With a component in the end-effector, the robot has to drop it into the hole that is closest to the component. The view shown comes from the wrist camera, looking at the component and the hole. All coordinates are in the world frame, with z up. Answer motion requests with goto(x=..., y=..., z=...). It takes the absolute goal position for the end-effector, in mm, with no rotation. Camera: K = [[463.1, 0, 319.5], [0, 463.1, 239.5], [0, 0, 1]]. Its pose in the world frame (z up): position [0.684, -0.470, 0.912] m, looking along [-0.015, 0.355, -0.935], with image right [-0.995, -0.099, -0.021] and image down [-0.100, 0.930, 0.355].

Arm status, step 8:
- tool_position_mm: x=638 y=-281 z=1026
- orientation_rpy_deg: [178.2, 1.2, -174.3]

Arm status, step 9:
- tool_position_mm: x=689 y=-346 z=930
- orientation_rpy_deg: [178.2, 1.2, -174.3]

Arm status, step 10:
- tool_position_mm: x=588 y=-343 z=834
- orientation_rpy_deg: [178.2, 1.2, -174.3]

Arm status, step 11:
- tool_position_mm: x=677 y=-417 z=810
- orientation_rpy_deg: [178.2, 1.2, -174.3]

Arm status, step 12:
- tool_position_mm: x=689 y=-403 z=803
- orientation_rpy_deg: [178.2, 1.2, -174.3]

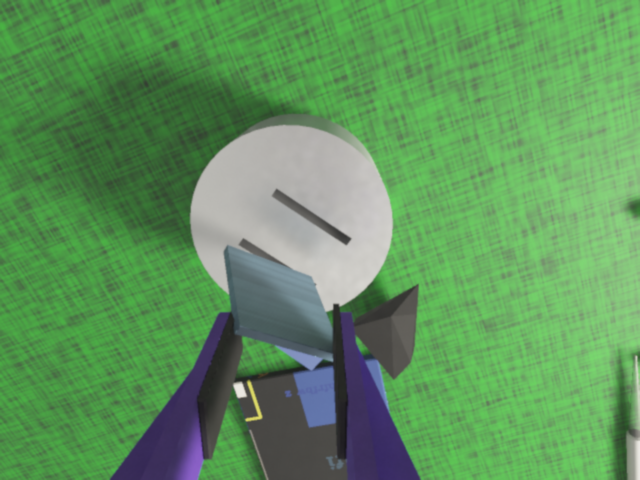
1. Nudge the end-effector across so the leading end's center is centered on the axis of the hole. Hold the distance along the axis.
goto(x=687, y=-396, z=803)

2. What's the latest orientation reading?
[178.2, 1.2, -174.3]
